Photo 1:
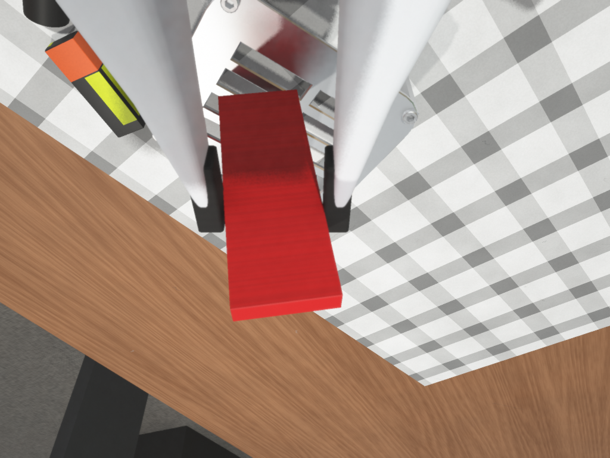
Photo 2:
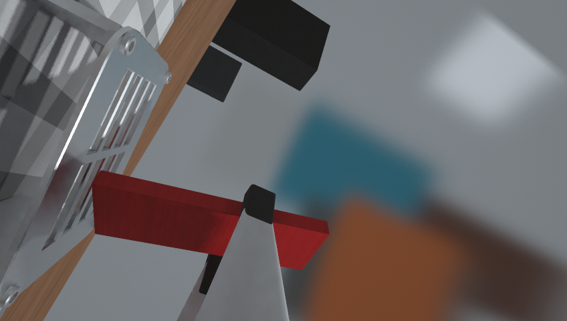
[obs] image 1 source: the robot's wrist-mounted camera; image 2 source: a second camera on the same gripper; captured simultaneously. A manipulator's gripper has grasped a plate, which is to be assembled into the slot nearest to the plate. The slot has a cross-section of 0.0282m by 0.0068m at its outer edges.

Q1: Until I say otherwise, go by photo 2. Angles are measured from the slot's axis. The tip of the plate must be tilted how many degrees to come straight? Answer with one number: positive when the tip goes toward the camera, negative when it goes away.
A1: +4.0°
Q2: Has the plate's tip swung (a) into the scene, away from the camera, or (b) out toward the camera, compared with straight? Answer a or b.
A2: a
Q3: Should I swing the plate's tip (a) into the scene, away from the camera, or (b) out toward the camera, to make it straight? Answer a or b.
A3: b
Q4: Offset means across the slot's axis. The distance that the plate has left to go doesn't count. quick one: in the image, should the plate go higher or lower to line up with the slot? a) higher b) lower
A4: a
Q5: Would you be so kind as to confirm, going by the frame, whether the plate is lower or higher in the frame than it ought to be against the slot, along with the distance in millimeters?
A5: Lower, 0.9 mm
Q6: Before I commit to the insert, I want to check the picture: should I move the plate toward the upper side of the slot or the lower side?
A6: Move it toward the upper side in the picture.
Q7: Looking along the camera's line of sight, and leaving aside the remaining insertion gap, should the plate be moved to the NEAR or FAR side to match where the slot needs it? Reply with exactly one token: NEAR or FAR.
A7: FAR
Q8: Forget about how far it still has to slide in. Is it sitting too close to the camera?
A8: Yes
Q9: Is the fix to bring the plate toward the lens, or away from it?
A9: Away from the lens, 2.1 mm.
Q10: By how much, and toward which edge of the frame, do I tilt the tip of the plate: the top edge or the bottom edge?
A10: 9.2° toward the top edge
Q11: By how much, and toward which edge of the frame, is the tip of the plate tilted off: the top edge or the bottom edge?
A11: 9.2° toward the bottom edge
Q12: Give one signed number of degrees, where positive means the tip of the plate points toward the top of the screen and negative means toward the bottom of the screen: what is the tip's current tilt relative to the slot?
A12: -9.2
